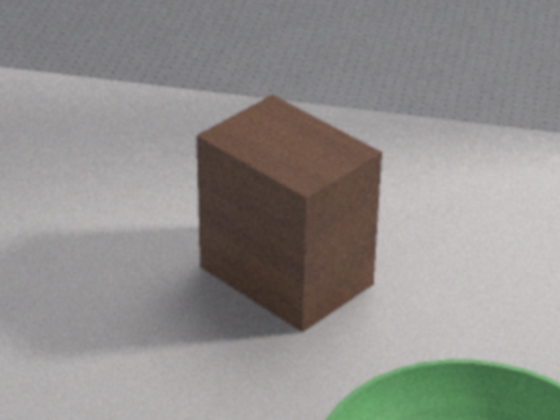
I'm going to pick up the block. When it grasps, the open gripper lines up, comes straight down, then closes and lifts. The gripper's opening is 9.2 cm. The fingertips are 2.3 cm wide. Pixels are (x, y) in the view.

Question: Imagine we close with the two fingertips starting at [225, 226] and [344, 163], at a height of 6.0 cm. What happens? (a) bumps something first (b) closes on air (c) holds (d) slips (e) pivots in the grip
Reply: c
